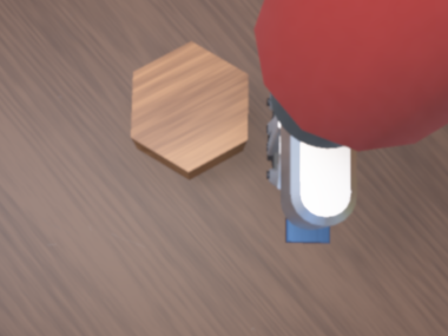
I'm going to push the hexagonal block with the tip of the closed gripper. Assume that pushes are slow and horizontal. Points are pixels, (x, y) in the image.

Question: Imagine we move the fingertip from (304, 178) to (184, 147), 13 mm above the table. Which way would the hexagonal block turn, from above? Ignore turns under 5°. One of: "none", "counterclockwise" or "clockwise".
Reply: clockwise

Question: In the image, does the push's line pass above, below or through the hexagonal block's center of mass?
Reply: Below it

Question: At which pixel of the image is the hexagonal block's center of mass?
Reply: (190, 113)
